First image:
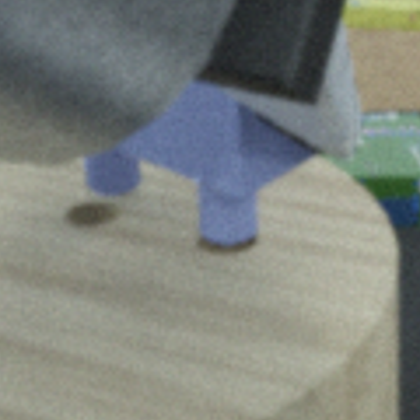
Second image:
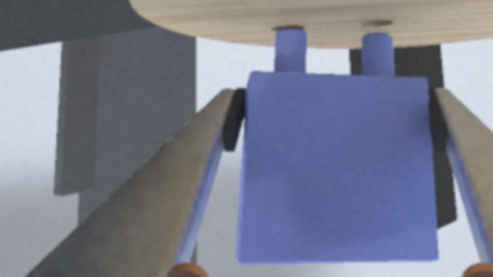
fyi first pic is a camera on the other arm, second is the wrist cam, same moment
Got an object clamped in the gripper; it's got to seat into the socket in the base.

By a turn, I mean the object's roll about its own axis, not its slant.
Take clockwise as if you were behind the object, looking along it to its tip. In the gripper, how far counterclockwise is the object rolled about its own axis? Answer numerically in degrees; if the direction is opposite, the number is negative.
-11.1
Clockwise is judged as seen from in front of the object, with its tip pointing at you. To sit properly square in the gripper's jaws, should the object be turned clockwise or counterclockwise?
Clockwise
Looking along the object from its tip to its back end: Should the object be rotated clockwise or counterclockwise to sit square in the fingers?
Clockwise
